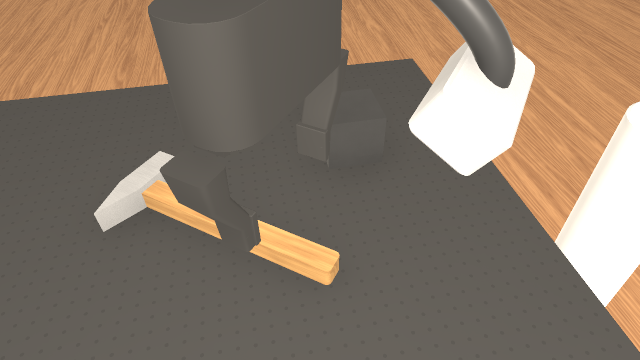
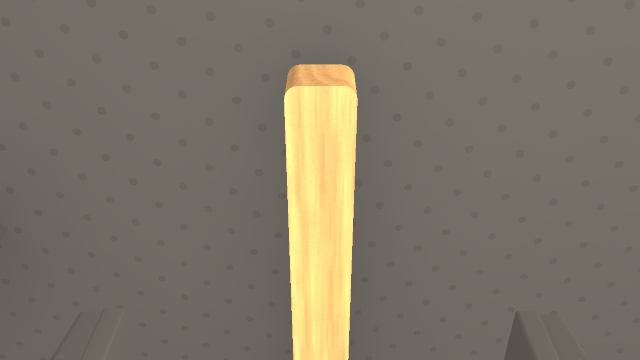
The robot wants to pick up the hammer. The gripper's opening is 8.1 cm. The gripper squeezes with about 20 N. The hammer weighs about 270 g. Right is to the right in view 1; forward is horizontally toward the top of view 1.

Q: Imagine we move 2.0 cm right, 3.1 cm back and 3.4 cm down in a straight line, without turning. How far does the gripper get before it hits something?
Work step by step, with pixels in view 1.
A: Path of the gripper's tip: (281, 192) to (313, 262)
Height above the table: 6.8 cm to 3.4 cm
Nothing is in the way.
Answer: All the way
